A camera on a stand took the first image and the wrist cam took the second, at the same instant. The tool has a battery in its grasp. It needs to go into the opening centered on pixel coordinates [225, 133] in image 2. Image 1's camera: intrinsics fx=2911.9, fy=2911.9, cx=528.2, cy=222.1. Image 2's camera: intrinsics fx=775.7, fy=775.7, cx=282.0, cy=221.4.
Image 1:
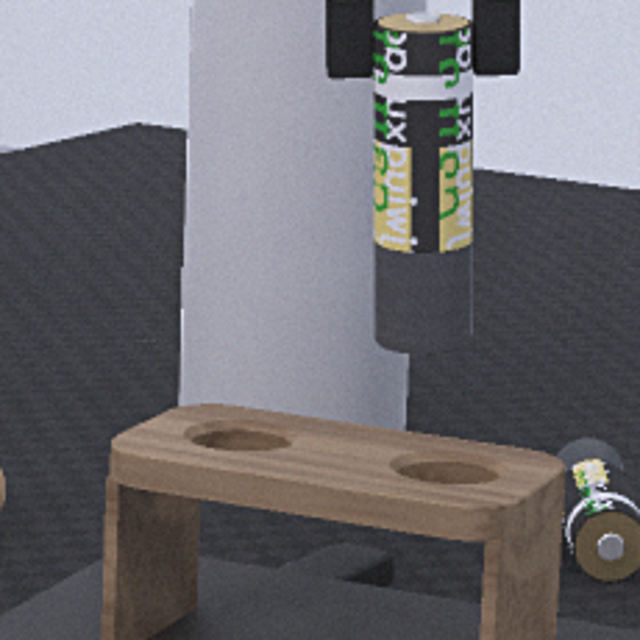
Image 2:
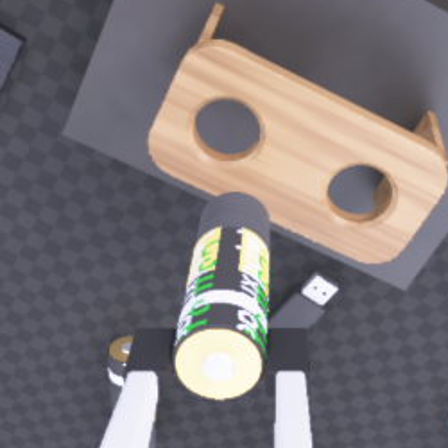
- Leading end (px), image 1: (423, 340)
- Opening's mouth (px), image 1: (449, 467)
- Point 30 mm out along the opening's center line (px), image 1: (456, 328)
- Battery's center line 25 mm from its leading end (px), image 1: (423, 228)
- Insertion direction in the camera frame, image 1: [-0.06, 0.98, 0.19]
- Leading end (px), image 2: (235, 222)
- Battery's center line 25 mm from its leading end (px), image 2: (230, 263)
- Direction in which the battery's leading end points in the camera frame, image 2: [0.00, -0.45, 0.89]
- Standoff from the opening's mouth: 0.0228 m
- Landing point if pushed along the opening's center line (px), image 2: (243, 186)
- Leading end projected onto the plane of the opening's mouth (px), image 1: (418, 442)
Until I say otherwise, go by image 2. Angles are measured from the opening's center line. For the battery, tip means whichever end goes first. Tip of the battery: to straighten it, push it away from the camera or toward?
Toward
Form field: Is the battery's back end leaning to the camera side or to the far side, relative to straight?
The back end leans 5° to the camera side.
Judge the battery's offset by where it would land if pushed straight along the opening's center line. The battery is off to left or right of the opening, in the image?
Right
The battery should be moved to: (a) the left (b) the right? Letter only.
a
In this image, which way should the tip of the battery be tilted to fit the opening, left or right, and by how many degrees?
Right, 2 degrees
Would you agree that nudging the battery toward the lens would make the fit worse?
No
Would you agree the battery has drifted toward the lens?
No
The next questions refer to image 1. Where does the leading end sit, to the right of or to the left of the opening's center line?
Left
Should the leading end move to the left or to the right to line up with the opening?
Right
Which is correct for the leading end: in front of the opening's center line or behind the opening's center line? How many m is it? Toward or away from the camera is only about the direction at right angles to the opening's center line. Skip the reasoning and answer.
Behind, 0.0184 m
